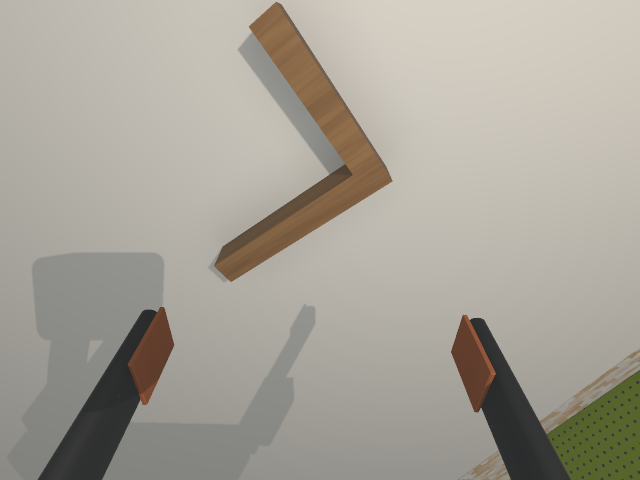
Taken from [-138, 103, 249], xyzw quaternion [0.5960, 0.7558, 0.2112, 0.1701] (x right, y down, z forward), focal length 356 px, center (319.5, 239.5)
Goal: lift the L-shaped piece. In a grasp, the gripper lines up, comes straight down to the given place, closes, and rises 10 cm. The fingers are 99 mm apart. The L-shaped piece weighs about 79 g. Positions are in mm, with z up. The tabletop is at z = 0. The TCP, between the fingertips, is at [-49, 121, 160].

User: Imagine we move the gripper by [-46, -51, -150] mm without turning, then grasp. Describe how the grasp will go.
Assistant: A finger hits the L-shaped piece on the way in.

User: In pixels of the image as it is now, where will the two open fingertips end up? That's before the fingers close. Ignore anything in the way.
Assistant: [175, 84] and [334, 89]

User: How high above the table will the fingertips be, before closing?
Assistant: 10 mm
